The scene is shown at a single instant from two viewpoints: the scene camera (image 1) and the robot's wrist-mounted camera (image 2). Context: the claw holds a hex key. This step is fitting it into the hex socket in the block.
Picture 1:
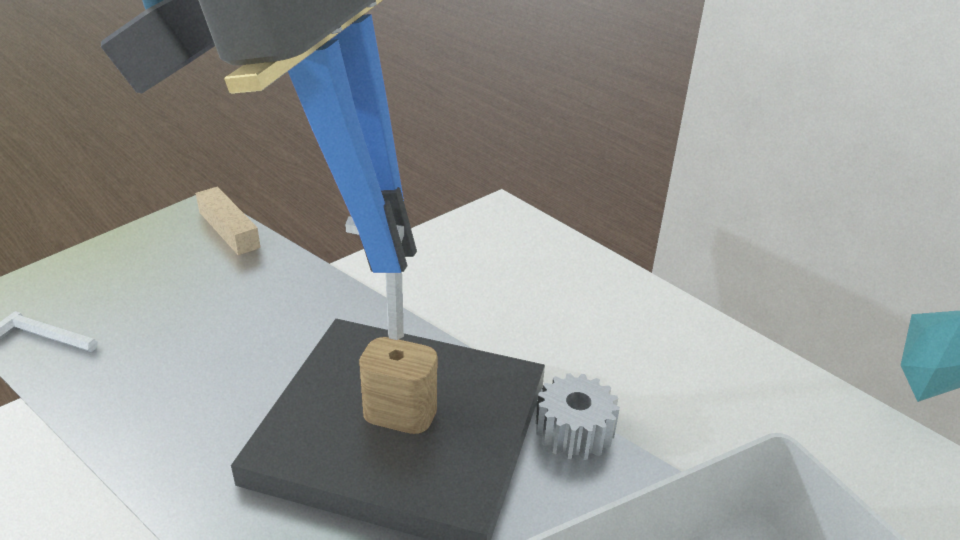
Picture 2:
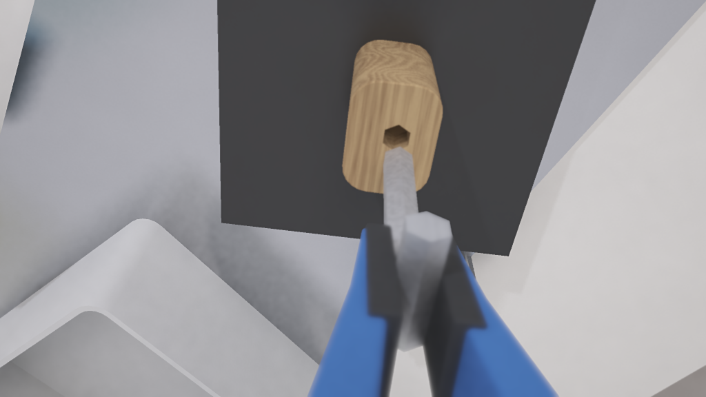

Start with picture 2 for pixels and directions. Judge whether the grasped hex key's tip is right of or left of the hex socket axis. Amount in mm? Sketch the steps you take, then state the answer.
Leading end at x=397, y=159, hex socket at x=396, y=138
Gap along the axis ≈ 13.3 mm
Pushed straight in, it lands at x=396, y=137
Its miss has a component of 0.0 px right
Scale that way ≈ 3.33 px/mm
Offset = 0.0 / 3.33 = 0.0 mm
=> 0.0 mm

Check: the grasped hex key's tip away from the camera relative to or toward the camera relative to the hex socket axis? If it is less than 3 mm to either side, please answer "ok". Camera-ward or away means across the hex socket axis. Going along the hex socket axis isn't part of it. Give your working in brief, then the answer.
Picture 2: leading end at x=397, y=159, hex socket at x=396, y=138
Picture 1: leading end at x=395, y=335, hex socket at x=396, y=355
Let g be the gap along the axis, d the offset away from picture 2's camera, and s the offset to the right in picture 2
s ≈ 0.0 mm
In picture 2 it looks 5.9 mm out along the axis: 0.45 g + 0.89 d = 5.9
In picture 1 it looks 9.9 mm out along the axis: 0.75 g - 0.13 d + 0.65 s = 9.9
Solving: g = 13.2 mm, d = 0.0 mm
=> ok
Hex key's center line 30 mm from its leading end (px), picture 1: x=394, y=288
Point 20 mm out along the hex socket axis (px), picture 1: x=395, y=325
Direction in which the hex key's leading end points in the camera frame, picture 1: [-0.04, 0.82, 0.58]
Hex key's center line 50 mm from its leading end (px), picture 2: x=404, y=276
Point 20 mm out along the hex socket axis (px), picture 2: x=398, y=171
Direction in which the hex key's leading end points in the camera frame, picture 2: [0.04, -0.54, 0.84]
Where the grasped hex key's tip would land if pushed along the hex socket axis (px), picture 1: x=396, y=355
